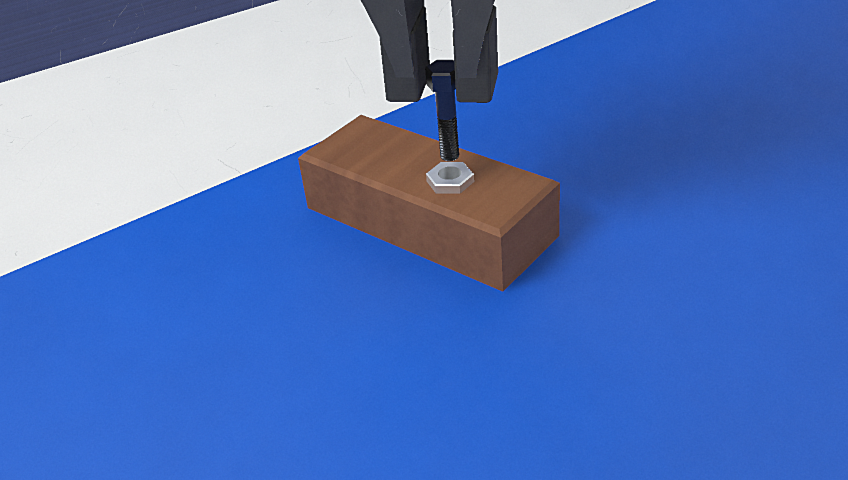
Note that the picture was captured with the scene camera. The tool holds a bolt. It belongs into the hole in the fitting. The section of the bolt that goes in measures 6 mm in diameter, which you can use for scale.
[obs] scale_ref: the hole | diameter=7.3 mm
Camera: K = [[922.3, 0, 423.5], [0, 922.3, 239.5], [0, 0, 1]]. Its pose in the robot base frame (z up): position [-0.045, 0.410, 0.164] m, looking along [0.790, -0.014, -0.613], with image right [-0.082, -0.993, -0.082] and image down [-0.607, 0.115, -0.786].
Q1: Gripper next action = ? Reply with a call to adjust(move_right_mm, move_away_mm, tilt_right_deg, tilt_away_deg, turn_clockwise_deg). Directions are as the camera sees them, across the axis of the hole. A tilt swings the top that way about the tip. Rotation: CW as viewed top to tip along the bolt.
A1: adjust(-0.5, -0.3, 0, 0, 0)

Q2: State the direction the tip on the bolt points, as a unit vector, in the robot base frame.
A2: [0.00, 0.00, -1.00]

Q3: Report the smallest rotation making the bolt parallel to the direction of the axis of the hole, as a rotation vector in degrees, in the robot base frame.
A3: [0, 0, 0]

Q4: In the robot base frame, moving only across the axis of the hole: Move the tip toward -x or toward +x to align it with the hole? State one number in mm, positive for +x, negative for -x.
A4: -0.3

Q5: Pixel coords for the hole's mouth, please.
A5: x=449, y=172

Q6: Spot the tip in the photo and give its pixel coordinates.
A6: x=449, y=156

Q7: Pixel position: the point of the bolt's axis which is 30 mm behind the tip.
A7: x=443, y=68

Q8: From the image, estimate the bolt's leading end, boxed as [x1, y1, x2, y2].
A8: [440, 151, 459, 161]

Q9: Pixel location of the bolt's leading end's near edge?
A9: x=450, y=161

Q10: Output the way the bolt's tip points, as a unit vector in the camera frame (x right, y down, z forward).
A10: [0.08, 0.79, 0.61]

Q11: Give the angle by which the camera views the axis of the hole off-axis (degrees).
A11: 56.2 deg

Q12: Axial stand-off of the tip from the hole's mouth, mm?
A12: 5.8 mm

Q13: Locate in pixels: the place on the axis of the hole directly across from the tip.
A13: x=448, y=157

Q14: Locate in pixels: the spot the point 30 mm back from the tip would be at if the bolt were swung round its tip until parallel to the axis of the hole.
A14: x=443, y=68

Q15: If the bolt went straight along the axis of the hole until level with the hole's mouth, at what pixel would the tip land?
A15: x=451, y=172
